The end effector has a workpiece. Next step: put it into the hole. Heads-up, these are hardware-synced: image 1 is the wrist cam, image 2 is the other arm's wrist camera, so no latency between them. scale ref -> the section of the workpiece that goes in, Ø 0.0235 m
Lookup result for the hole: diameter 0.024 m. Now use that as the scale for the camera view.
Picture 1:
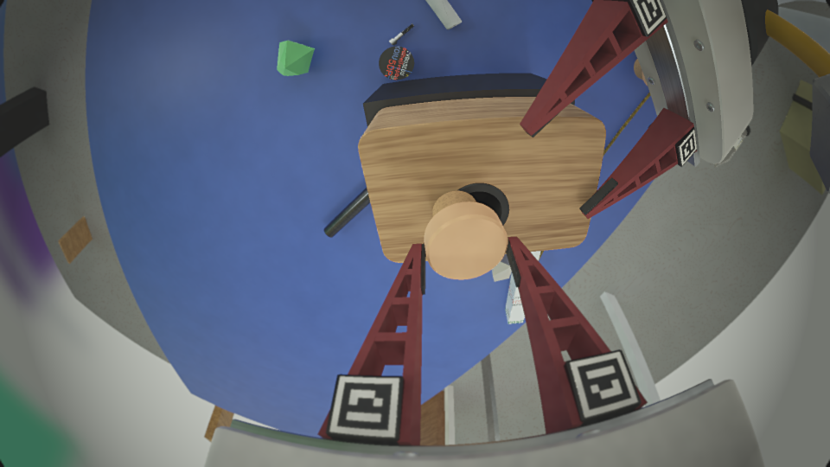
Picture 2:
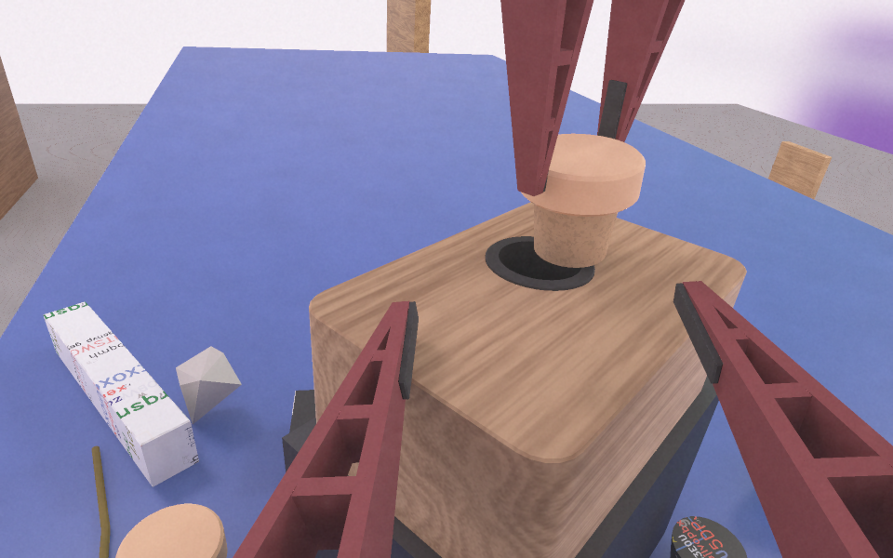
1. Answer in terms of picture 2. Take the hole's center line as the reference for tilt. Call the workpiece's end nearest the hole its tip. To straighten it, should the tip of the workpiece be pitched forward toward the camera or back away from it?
The tip should be pitched forward toward the camera.

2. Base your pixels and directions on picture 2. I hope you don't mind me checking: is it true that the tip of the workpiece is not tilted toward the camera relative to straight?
Yes

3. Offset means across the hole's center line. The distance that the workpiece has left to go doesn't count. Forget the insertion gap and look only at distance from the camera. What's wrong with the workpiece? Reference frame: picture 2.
Too far from the camera.

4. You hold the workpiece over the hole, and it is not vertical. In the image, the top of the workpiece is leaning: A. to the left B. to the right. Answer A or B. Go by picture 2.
A

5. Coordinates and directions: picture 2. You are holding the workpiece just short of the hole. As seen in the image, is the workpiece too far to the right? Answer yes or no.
Yes

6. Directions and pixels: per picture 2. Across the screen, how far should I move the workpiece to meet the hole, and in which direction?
8 mm to the left

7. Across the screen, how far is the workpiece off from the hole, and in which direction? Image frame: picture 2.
8 mm to the right
